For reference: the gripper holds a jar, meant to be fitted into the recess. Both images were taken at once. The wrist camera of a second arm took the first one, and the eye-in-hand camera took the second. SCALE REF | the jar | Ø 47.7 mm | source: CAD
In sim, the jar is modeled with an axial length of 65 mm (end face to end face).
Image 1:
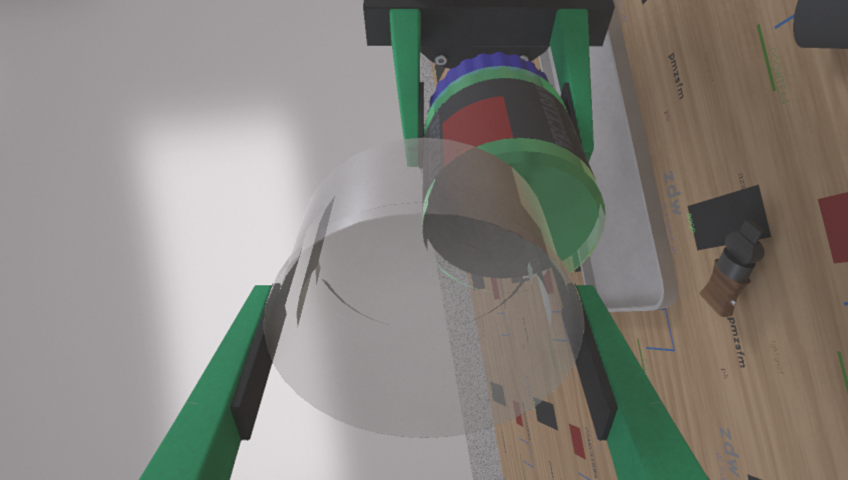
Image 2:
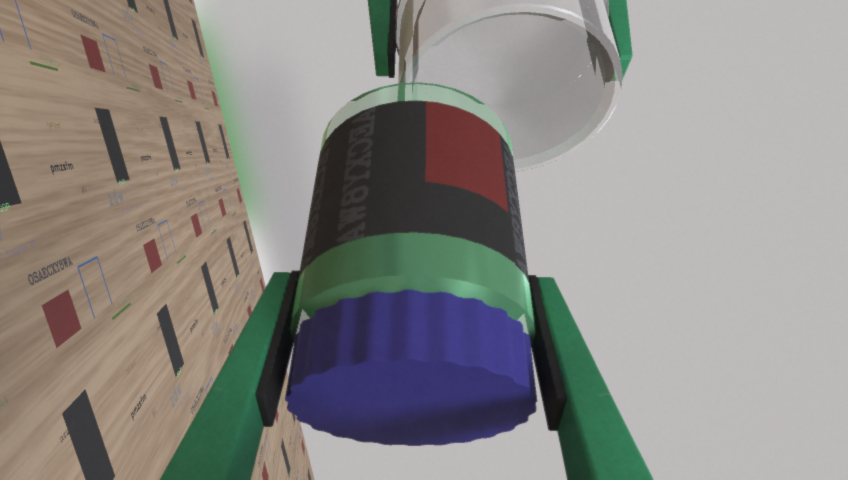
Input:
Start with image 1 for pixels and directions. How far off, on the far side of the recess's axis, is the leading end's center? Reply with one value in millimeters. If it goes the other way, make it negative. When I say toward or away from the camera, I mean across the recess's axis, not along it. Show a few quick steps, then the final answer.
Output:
Image 1: leading end at [513, 234], recess at [424, 248]
Image 2: leading end at [416, 155], recess at [507, 103]
Let g be the gap along the axis, d the offset away from image 1's camera, and s the offset to the right in image 1
s ≈ 22.3 mm
In image 1 it looks 3.7 mm out along the axis: 0.61 g - 0.79 d + 0.12 s = 3.7
In image 2 it looks 9.0 mm out along the axis: 0.7 g + 0.66 d - 0.27 s = 9.0
Solving: g = 13.1 mm, d = 8.8 mm
Answer: 8.8
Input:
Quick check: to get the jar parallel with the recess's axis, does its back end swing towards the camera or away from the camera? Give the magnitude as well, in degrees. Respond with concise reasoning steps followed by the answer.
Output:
Leading end at [513, 234]
50 mm back along its center line: [495, 137]
If it were straight, that would be at [493, 147]
The difference has a component of 9.3 px towards the camera
At about 2.72 px/mm, that's 9.3 / 2.72 = 3.4 mm
Its back end leans asin(3.4 / 50) = 4° that way, so its leading end points away from the camera
Answer: 4° away
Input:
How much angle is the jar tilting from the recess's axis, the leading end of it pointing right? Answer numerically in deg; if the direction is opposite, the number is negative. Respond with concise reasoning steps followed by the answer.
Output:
Leading end at [513, 234]
50 mm back along its center line: [495, 137]
If it were straight, that would be at [493, 147]
The difference has a component of 2.6 px right
At about 3.03 px/mm, that's 2.6 / 3.03 = 0.9 mm
Its back end leans asin(0.9 / 50) = 1° that way, so its leading end points left
Answer: -1
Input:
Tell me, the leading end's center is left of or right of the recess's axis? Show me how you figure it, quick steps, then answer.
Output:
Leading end at [513, 234], recess at [424, 248]
Gap along the axis ≈ 13.2 mm
Pushed straight in, it lands at [521, 266]
Its miss has a component of 94.3 px right
Scale that way ≈ 4.22 px/mm
Offset = 94.3 / 4.22 = 22.3 mm
Answer: right
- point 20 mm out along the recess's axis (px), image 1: [424, 202]
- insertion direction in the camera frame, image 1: [0.00, 0.59, -0.81]
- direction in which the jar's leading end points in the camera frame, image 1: [-0.01, 0.65, -0.76]
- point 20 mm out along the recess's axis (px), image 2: [514, 163]
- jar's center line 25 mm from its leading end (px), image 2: [415, 233]
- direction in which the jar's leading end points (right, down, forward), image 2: [0.01, -0.81, 0.59]
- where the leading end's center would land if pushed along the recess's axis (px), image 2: [417, 117]
